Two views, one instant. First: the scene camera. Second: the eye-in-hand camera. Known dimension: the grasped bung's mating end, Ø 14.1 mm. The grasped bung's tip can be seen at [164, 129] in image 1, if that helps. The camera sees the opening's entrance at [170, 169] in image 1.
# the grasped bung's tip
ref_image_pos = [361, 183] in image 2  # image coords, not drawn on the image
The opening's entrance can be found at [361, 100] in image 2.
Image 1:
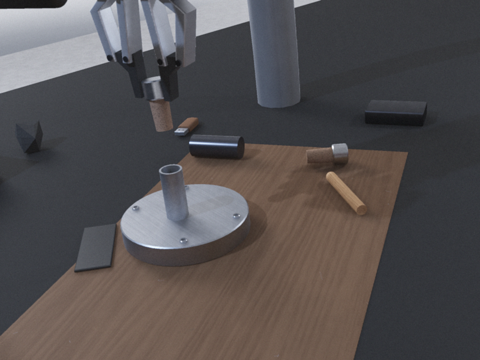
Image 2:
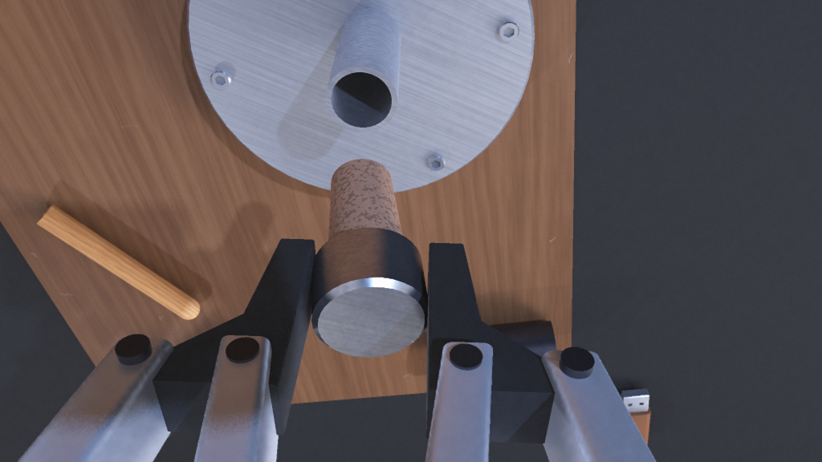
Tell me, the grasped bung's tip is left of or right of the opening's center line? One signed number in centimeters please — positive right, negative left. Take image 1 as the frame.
0.05
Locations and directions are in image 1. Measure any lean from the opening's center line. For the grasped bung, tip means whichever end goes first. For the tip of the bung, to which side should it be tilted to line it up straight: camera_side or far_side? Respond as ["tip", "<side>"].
["tip", "far_side"]
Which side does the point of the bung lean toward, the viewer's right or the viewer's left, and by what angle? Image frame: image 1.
The viewer's right, 3°
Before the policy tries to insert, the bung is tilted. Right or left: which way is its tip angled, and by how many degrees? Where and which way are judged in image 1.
Right, 3 degrees
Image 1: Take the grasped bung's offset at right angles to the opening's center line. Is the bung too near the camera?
No
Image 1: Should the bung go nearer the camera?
Yes
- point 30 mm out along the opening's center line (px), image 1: [164, 132]
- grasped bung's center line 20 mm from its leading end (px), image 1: [159, 103]
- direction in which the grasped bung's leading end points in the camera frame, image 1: [0.16, 0.93, 0.33]
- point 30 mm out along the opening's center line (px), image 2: [351, 166]
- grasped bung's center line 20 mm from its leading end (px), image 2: [366, 248]
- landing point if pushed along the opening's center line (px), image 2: [370, 113]
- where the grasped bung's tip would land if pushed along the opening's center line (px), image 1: [170, 167]
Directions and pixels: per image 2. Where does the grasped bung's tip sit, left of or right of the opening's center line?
right
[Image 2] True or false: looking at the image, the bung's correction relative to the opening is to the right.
False
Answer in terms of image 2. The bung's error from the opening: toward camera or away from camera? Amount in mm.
Away from camera, 3.1 mm.
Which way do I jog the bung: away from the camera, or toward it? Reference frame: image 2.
toward
